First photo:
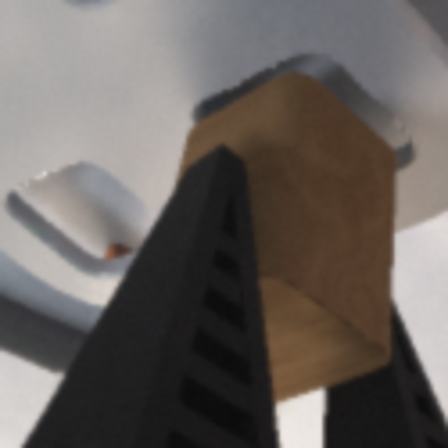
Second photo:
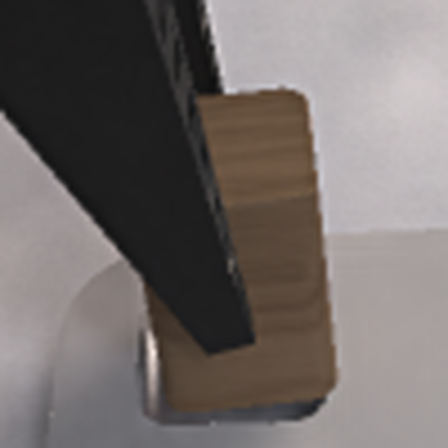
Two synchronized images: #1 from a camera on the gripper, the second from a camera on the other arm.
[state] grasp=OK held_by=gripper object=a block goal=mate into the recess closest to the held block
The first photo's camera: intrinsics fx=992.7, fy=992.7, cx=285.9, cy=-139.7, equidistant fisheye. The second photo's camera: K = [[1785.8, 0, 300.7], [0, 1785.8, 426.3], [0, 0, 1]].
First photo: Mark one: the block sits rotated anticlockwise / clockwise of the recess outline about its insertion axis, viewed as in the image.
anticlockwise

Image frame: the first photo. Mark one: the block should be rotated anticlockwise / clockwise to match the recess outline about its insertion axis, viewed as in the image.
clockwise

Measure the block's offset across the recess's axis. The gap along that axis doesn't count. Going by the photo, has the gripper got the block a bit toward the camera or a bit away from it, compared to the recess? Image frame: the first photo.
A bit away from the camera, 1.7 mm.

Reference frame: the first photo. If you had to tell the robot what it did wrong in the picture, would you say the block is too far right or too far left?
I'd say it's too far left.

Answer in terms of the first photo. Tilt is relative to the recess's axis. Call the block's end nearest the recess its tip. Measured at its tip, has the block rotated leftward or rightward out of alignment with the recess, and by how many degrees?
Leftward, 3°

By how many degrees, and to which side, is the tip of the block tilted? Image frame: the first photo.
3° to the left

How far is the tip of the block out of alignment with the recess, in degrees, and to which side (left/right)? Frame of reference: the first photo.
3 degrees, left
